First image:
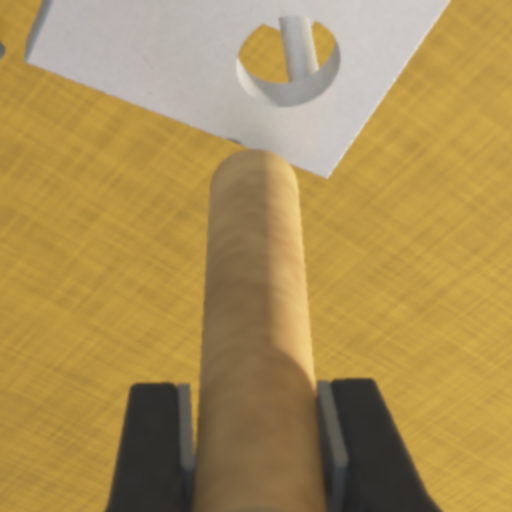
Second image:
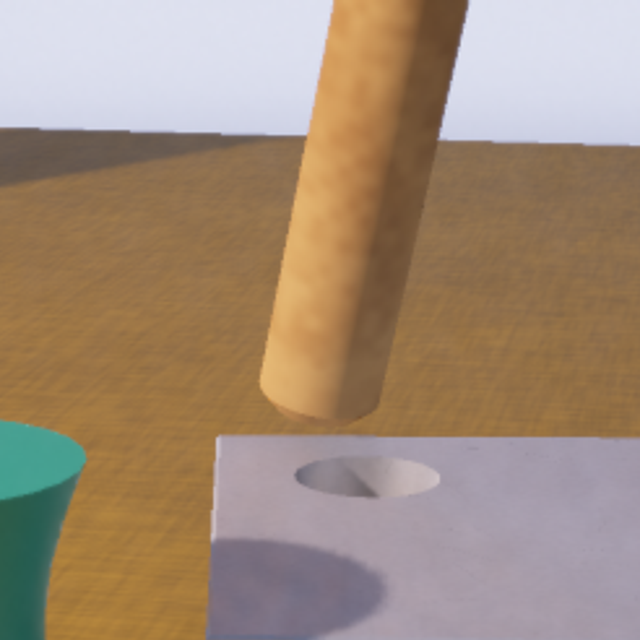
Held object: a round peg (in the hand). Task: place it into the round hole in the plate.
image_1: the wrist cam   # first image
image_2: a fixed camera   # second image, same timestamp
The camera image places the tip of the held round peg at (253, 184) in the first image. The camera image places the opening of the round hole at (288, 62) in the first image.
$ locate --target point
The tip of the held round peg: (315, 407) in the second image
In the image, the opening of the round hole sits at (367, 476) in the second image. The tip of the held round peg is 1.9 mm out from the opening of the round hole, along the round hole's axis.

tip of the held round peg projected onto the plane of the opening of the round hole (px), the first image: (252, 176)
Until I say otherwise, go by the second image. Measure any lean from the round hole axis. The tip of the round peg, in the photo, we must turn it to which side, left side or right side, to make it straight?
right
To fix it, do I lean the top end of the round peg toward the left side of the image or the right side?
Left side
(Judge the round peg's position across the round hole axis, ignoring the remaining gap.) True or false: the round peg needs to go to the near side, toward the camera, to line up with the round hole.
True
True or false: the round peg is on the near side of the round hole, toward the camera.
False
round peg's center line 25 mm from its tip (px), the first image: (254, 261)
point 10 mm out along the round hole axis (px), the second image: (370, 380)
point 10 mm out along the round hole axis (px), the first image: (295, 103)
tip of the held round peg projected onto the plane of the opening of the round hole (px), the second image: (315, 424)
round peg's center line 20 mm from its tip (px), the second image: (351, 237)
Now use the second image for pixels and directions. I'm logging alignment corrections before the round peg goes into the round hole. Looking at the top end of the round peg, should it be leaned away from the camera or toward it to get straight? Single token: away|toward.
away
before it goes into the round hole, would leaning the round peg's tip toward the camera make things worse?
no
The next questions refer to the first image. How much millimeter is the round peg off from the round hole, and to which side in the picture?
7.4 mm to the left
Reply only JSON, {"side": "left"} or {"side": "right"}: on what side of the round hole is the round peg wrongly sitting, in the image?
{"side": "left"}
